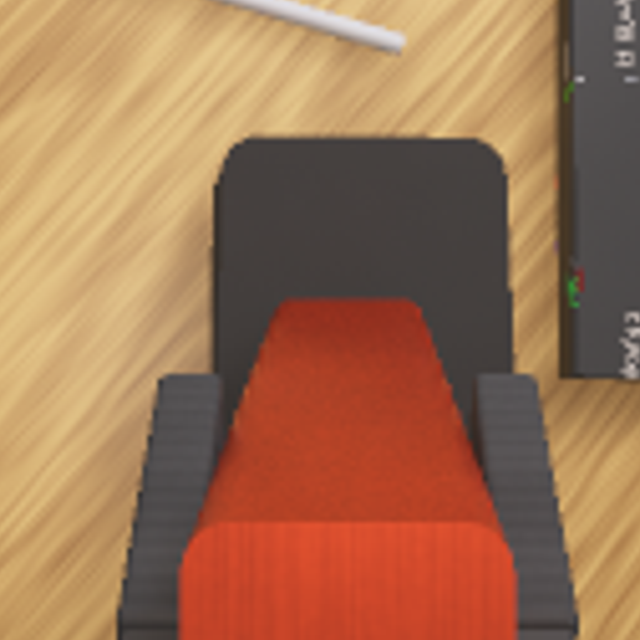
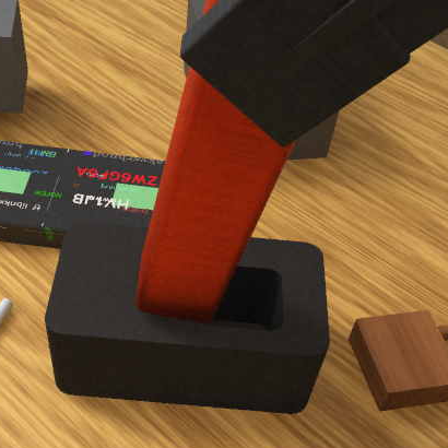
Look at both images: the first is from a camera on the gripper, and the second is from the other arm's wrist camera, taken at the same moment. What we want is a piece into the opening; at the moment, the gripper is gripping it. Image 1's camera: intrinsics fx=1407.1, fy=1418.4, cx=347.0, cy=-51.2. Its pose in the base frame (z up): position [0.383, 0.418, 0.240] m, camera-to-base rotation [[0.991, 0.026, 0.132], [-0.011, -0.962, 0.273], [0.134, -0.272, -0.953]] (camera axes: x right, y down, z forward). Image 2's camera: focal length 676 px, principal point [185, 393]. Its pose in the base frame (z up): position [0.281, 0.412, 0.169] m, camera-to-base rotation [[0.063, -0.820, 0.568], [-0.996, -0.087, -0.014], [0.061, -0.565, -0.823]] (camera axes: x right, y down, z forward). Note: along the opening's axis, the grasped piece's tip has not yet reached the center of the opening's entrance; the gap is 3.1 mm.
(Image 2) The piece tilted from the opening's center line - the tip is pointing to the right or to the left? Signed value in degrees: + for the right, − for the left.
-10

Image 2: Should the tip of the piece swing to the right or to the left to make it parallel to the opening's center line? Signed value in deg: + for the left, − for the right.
-10

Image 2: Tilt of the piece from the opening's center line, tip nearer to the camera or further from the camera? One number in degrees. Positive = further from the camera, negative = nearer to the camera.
7

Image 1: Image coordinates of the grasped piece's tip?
[347, 376]

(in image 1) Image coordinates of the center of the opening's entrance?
[352, 511]

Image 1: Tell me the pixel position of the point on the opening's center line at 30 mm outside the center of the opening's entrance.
[386, 538]

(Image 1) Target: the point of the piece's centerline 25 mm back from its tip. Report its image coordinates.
[347, 414]

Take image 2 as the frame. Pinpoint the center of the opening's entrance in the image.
[241, 296]

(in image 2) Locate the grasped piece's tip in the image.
[177, 285]

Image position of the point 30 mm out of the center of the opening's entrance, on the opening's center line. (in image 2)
[257, 212]

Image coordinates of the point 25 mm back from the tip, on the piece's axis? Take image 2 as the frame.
[197, 226]

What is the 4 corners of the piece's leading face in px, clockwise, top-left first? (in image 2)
[142, 246], [217, 261], [212, 325], [133, 310]

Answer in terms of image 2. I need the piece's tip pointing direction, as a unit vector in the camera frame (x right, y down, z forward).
[-0.21, 0.43, 0.88]

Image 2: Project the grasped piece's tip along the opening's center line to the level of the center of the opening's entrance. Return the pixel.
[176, 292]

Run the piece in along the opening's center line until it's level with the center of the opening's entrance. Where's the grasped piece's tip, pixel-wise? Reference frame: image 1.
[344, 376]
